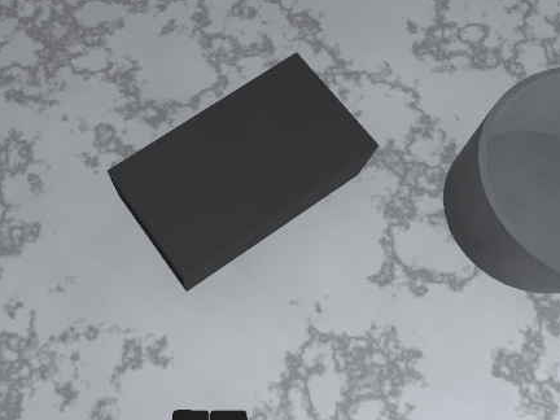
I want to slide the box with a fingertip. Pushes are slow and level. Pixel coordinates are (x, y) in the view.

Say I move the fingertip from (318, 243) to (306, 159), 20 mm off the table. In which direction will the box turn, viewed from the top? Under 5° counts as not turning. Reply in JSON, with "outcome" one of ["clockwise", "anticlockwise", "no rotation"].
{"outcome": "anticlockwise"}
